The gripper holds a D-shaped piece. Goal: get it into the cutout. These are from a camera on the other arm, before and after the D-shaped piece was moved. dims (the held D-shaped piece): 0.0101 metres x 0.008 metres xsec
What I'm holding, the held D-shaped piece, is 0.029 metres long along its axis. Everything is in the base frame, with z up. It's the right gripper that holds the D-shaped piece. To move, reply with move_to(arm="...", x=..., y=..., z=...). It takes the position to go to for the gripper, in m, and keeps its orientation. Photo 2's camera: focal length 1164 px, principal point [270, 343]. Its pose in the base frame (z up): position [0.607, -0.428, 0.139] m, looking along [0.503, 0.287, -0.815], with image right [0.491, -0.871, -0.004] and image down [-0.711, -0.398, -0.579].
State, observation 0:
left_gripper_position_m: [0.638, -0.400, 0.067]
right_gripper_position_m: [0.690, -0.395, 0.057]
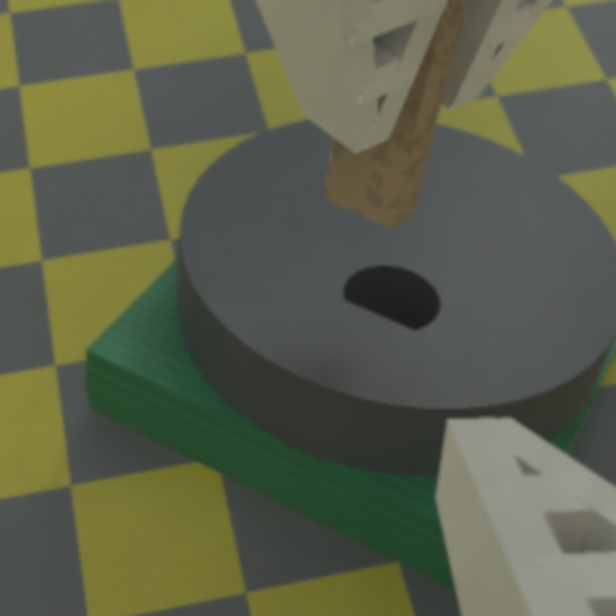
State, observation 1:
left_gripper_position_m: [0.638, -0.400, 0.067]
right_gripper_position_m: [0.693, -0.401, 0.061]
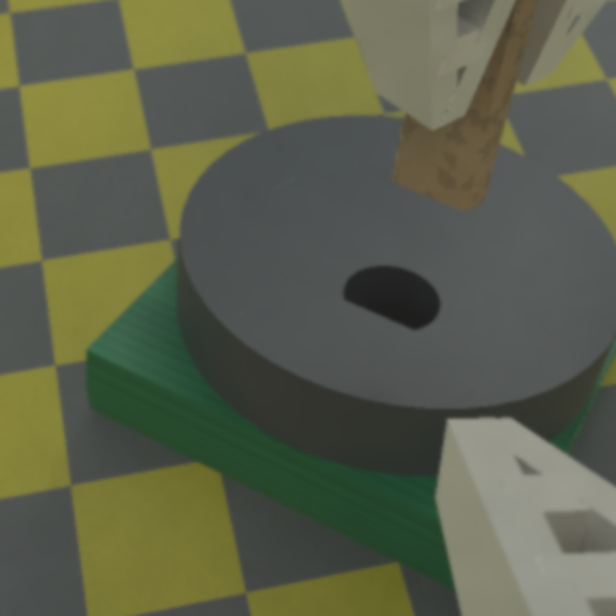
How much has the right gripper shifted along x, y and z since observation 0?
[0.003, -0.006, 0.004]

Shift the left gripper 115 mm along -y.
move_to(arm="left", x=0.638, y=-0.515, z=0.067)

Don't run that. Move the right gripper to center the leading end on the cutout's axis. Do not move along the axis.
move_to(arm="right", x=0.693, y=-0.399, z=0.061)
